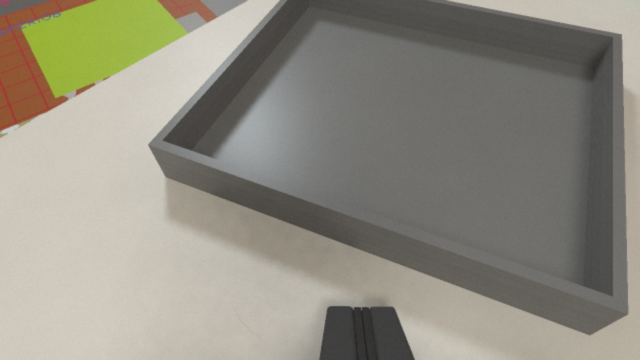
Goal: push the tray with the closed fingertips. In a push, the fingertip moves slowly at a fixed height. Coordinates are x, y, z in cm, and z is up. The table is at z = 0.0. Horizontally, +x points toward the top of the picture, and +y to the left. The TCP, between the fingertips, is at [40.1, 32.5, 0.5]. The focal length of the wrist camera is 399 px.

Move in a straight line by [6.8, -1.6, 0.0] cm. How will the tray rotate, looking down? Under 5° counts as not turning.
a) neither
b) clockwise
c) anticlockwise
a

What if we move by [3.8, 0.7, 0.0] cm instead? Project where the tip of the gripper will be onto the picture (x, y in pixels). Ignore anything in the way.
[336, 221]

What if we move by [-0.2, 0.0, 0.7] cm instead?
[362, 321]
